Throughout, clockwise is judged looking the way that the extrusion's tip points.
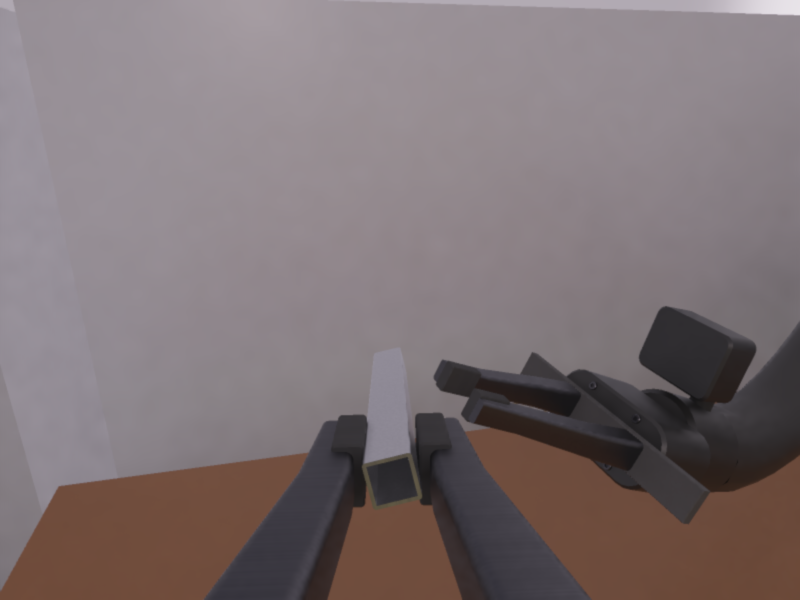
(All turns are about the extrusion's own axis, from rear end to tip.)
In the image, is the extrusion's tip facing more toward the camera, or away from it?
Away
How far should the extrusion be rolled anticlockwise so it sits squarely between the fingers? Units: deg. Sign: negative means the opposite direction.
-13
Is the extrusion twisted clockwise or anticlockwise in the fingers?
Anticlockwise
